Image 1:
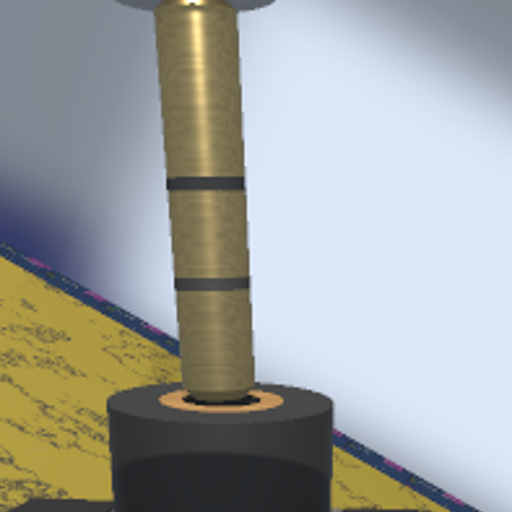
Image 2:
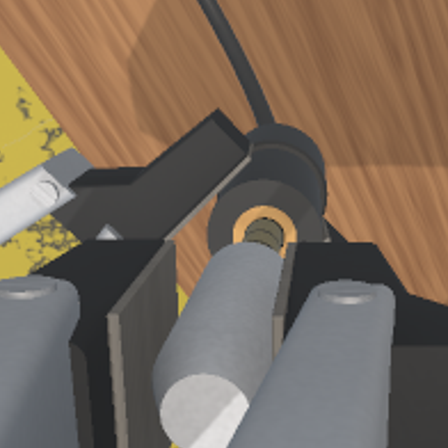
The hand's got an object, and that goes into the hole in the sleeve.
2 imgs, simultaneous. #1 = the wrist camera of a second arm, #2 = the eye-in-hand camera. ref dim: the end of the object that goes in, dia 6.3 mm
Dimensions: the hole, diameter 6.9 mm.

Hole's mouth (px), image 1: (221, 399)
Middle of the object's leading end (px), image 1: (219, 396)
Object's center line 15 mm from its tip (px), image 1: (208, 211)
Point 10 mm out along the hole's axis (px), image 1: (219, 279)
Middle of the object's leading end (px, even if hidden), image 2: (264, 236)
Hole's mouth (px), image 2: (264, 237)
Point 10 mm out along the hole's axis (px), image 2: (261, 254)
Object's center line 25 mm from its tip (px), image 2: (251, 276)
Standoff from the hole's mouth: 0.3 mm
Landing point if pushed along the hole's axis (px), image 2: (264, 235)
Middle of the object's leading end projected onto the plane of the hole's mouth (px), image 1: (219, 399)

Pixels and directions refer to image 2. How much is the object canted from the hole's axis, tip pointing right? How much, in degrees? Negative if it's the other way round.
2

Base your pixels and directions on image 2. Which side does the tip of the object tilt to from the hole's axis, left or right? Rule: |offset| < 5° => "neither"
neither

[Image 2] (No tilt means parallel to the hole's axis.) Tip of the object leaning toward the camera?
No

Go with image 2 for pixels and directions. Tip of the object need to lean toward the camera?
Yes
